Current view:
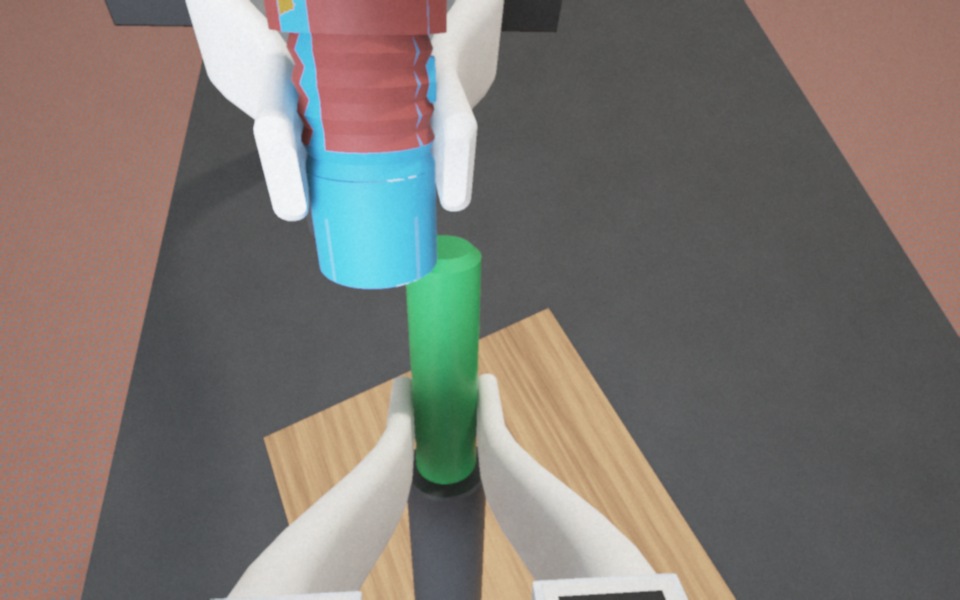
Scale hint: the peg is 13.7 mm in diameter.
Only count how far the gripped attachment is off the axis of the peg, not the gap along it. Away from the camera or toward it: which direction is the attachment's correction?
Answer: Away from the camera.
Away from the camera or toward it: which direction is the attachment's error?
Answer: Toward the camera.
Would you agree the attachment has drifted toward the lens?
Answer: Yes
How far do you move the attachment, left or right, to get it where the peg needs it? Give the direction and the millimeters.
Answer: 10.8 mm right
